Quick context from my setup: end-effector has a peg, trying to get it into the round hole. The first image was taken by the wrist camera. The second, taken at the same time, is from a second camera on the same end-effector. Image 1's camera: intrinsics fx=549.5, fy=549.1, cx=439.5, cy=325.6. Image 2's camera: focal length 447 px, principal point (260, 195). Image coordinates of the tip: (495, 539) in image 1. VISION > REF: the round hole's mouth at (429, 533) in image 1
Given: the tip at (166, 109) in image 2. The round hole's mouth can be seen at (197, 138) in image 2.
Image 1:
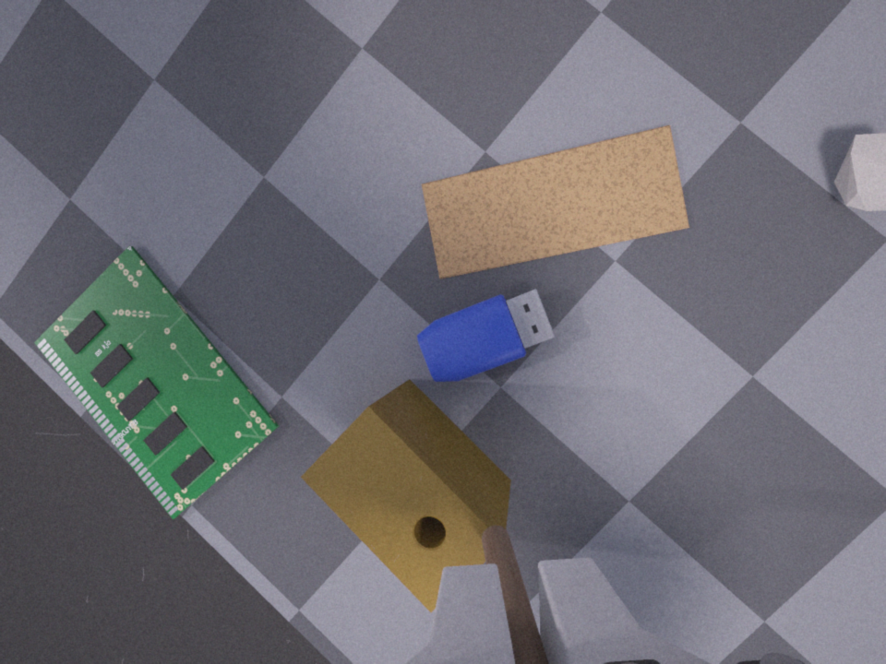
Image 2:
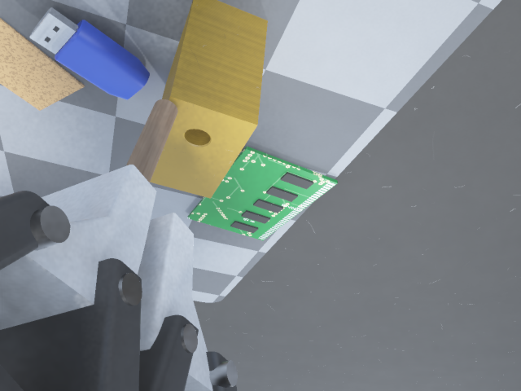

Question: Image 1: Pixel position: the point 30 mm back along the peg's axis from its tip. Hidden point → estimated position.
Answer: (516, 621)
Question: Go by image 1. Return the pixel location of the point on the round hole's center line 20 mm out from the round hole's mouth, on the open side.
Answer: (409, 578)
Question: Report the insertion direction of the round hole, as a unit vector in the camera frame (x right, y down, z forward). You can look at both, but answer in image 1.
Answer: [0.16, -0.05, 0.99]
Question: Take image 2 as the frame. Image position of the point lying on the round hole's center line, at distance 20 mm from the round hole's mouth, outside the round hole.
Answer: (185, 200)
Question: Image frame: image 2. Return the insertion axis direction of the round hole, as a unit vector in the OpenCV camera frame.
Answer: [0.07, -0.85, 0.52]
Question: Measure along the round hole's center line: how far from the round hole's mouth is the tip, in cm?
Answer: 0.20 cm
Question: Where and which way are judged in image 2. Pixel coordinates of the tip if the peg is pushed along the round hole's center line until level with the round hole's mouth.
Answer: (167, 102)
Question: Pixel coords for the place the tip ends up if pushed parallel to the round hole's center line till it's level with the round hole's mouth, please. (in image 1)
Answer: (496, 535)
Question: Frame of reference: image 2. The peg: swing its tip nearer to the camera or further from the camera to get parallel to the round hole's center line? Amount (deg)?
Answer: nearer, 8 deg
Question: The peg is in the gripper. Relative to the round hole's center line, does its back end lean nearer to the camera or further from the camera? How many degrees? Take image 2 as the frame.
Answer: nearer, 8 deg
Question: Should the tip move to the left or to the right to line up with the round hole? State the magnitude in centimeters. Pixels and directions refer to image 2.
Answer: right, 0.93 cm
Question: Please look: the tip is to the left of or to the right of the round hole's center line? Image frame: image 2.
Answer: left
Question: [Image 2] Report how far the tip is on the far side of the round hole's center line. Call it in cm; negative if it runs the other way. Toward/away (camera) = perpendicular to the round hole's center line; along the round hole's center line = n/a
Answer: -1.12
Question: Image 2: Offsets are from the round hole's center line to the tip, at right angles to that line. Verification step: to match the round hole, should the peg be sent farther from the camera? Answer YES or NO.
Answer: YES
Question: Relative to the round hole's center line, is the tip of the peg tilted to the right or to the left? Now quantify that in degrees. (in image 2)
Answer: right, 6 deg
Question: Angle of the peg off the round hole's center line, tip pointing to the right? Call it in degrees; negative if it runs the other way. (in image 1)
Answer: -9
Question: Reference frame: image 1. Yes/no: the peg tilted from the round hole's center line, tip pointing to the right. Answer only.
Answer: no
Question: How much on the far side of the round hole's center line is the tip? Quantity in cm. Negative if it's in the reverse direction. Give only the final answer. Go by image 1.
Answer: -0.44
